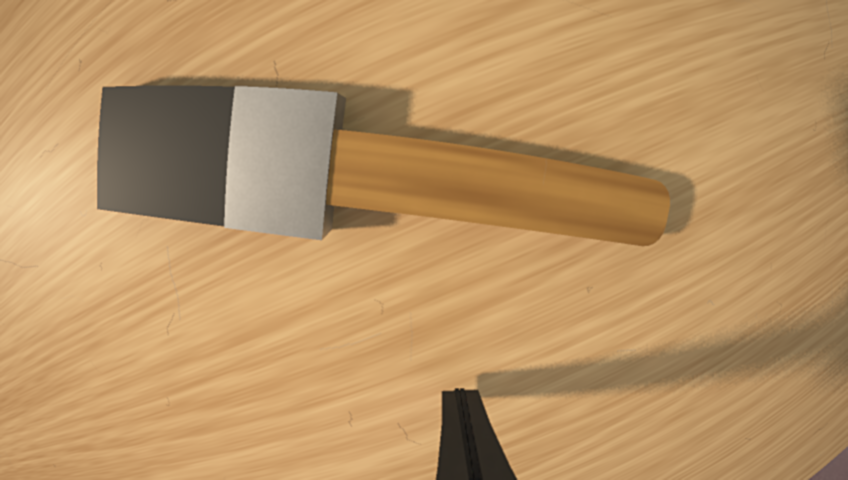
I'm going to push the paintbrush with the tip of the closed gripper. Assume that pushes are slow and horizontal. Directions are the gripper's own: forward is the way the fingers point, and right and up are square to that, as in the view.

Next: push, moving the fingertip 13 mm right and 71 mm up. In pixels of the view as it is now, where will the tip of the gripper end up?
[512, 144]

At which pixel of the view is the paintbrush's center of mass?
[326, 165]

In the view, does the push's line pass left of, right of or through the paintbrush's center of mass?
Right of it

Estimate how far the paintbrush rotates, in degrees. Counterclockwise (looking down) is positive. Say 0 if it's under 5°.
16

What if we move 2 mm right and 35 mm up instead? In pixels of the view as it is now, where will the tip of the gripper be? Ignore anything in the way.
[468, 285]

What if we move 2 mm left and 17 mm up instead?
[450, 350]
